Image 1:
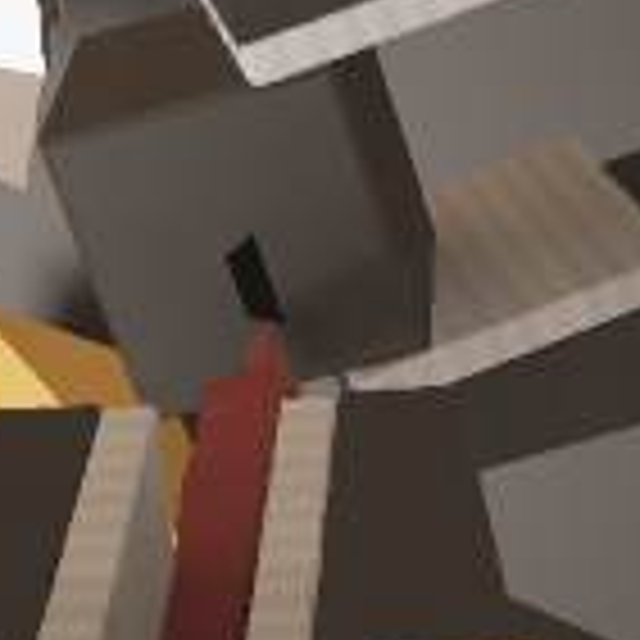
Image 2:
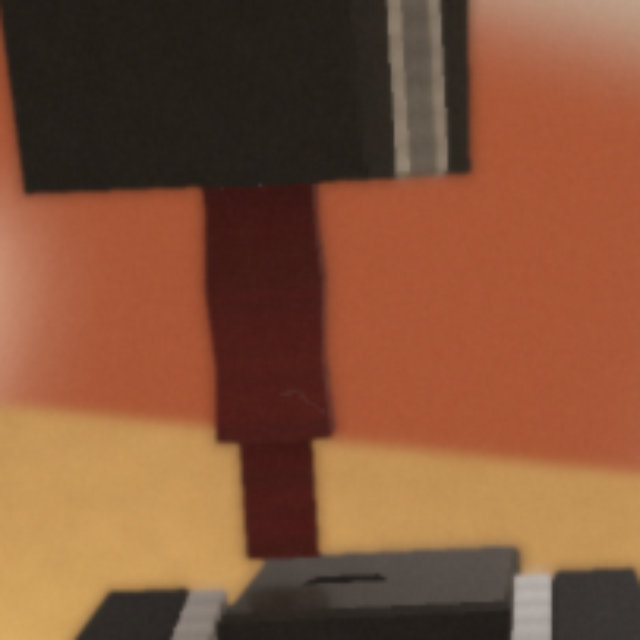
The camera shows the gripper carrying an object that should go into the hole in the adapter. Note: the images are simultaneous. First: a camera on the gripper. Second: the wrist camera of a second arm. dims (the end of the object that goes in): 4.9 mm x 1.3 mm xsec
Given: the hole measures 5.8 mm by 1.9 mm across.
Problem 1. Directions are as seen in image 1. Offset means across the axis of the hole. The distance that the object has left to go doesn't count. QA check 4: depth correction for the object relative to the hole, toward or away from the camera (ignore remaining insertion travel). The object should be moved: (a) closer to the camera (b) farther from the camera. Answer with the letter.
a
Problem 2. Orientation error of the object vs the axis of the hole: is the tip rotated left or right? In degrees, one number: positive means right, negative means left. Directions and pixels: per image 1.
-0.3
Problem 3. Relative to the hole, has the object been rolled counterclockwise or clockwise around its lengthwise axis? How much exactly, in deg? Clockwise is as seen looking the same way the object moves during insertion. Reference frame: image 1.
Counterclockwise, 2.2°
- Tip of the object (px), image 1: (275, 359)
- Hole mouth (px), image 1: (253, 283)
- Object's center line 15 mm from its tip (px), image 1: (253, 505)
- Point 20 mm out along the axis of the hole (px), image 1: (217, 474)
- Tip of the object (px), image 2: (284, 556)
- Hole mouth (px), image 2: (346, 578)
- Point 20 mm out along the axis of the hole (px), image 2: (329, 272)
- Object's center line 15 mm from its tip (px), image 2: (269, 327)
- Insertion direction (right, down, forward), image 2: [0.04, 0.99, 0.09]
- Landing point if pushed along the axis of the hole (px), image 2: (286, 582)
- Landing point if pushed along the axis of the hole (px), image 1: (277, 344)
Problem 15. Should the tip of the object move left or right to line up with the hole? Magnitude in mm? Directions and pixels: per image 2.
Right, 3.9 mm
